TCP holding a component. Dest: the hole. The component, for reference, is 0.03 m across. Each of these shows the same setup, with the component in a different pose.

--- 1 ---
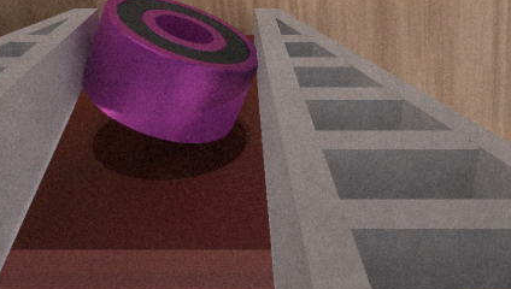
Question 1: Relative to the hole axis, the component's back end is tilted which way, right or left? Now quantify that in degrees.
right, 21°

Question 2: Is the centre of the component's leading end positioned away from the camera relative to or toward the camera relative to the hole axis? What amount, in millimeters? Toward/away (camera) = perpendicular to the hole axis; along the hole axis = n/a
toward, 2.7 mm

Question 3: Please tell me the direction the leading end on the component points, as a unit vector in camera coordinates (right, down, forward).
[-0.35, 0.88, 0.32]

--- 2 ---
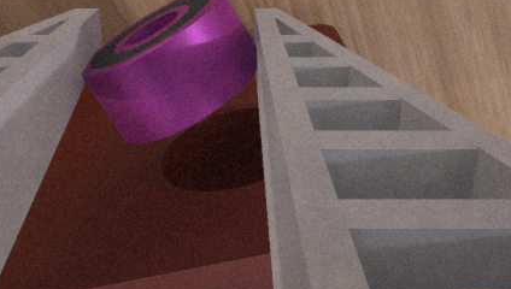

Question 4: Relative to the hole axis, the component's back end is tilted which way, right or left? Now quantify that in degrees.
left, 16°

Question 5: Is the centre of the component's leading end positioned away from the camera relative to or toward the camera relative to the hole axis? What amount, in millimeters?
toward, 0.8 mm

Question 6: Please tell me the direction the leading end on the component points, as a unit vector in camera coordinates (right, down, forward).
[0.49, 0.83, 0.27]

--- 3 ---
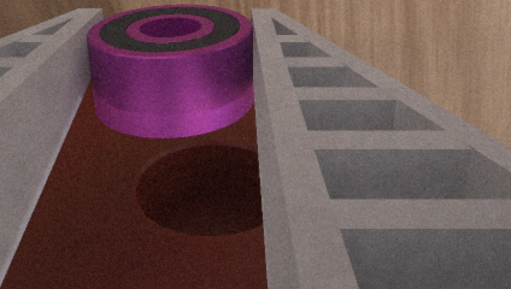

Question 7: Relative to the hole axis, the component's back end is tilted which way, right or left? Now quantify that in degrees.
left, 2°

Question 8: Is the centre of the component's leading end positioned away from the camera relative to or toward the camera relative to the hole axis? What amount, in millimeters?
away, 0.7 mm

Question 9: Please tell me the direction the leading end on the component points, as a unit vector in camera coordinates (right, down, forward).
[0.03, 0.94, 0.34]

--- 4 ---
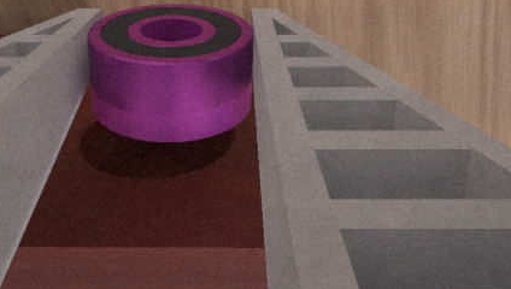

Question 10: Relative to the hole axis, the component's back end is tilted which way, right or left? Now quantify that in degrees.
right, 1°

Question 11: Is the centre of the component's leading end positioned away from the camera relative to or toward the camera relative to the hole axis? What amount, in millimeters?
toward, 4.8 mm

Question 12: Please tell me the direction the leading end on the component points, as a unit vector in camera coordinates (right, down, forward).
[-0.02, 0.93, 0.37]

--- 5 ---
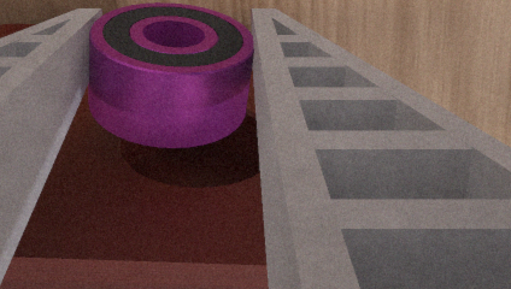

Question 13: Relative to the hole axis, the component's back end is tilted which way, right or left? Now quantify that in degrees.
right, 4°

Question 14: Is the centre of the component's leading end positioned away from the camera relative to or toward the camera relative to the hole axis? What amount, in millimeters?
toward, 0.1 mm

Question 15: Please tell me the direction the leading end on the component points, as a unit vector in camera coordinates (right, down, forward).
[-0.11, 0.90, 0.42]

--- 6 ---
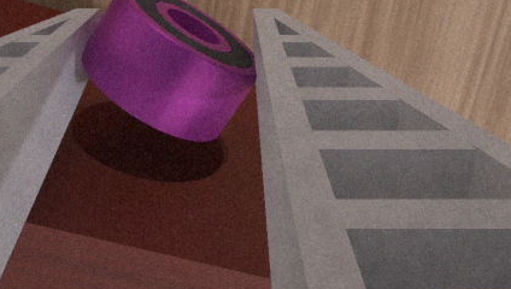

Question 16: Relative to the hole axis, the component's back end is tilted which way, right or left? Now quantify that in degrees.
right, 17°

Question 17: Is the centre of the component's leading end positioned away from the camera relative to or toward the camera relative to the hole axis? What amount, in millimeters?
toward, 3.4 mm

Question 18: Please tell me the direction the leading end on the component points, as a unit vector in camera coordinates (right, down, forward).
[-0.54, 0.81, 0.23]
